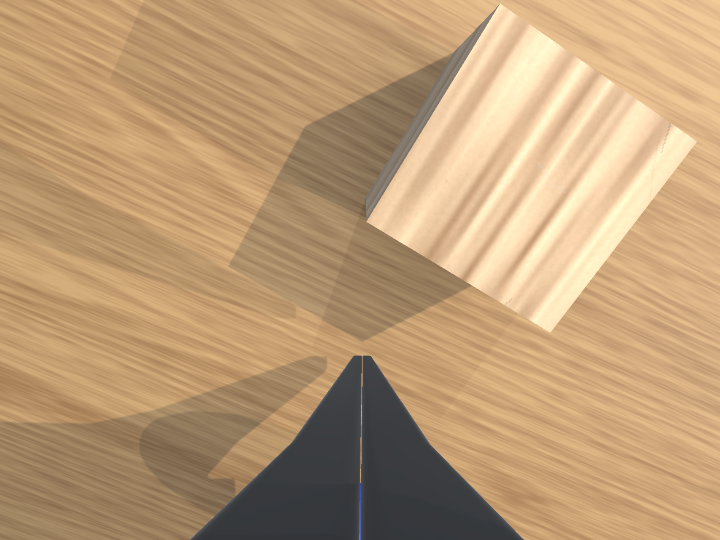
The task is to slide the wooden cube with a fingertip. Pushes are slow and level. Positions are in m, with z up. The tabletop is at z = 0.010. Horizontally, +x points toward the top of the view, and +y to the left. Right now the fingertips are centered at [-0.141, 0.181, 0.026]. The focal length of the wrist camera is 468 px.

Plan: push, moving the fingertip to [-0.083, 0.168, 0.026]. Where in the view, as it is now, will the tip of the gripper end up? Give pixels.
[413, 162]

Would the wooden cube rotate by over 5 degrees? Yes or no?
Yes

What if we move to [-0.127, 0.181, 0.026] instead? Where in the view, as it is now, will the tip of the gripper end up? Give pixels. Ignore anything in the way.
[362, 316]

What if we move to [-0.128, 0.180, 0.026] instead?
[365, 319]

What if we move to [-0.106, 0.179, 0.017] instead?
[368, 239]
